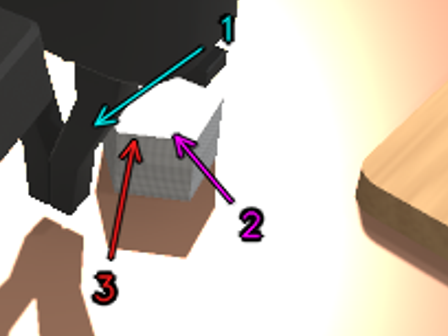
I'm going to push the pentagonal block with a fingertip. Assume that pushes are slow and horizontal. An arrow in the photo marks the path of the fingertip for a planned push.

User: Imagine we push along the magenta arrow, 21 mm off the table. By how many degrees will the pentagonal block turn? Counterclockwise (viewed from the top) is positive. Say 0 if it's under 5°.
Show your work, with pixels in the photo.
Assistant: The push goes from [230, 201] to [176, 136].
In the photo, it goes mostly up.
The center of mass is at [159, 132]. Projected to the push's height, it's at [160, 117].
The push's line passes through the center of mass.
Pushing up, through the center of mass, slides it with almost no turn.
Answer: 0
